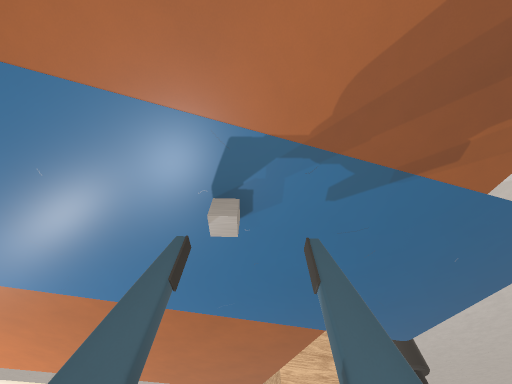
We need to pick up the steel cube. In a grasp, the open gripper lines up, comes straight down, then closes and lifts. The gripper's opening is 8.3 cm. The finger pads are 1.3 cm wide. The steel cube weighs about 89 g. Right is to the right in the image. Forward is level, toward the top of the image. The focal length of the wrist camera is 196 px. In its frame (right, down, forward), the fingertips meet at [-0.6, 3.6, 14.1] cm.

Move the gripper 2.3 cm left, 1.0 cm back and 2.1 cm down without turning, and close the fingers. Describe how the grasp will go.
It's held firmly, and lifts cleanly.

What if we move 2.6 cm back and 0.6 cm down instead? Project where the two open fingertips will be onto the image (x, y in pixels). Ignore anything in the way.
[198, 256] and [299, 258]

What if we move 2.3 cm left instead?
[158, 241] and [272, 243]
